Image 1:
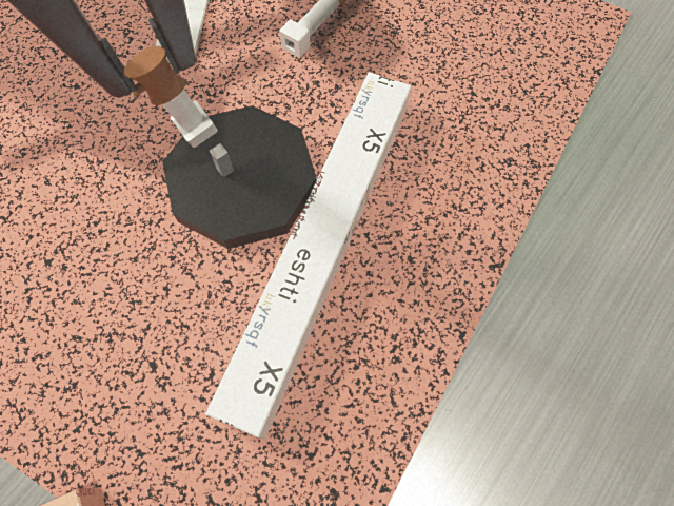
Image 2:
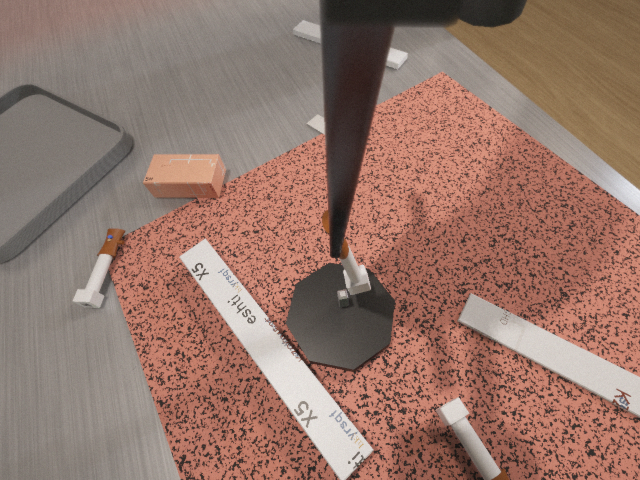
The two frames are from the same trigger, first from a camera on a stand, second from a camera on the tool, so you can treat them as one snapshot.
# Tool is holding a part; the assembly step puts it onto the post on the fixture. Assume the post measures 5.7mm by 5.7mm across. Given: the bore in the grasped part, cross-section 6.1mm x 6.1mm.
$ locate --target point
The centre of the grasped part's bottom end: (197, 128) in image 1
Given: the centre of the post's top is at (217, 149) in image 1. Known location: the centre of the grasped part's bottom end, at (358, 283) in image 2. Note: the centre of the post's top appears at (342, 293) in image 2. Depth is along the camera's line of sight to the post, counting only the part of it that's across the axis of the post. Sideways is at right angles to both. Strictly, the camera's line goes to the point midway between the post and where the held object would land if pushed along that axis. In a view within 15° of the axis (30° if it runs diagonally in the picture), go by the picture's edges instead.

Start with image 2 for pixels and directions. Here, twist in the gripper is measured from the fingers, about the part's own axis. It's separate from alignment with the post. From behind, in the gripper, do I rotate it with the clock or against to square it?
with
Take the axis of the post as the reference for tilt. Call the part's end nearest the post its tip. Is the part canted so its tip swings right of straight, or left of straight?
Right
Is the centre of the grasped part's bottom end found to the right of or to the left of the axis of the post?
Right
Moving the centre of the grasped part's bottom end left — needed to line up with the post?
Yes
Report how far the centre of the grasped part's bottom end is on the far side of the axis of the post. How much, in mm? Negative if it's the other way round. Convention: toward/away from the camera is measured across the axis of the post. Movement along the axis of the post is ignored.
4.1
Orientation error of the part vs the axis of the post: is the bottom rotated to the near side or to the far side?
Near side
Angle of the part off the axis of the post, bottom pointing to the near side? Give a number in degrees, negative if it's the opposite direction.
7
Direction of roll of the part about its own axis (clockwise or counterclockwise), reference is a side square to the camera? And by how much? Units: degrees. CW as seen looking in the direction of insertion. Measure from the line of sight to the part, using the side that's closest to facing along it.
Clockwise, 11°
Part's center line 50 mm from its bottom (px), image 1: (155, 75)
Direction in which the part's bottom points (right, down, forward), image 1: [0.01, 0.11, 0.99]
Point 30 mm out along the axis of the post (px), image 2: (341, 273)
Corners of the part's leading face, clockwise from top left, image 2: (346, 277), (367, 272), (371, 290), (350, 295)
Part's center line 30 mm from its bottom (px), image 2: (345, 255)
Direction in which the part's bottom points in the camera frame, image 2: [0.31, 0.58, 0.76]
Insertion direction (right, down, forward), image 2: [0.08, 0.49, 0.87]
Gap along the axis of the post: 5.7 mm
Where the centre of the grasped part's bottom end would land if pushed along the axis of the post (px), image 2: (358, 287)
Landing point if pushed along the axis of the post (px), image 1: (200, 136)
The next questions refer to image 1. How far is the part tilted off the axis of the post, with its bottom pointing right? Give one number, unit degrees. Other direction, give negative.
7
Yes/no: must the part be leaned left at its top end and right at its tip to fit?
no
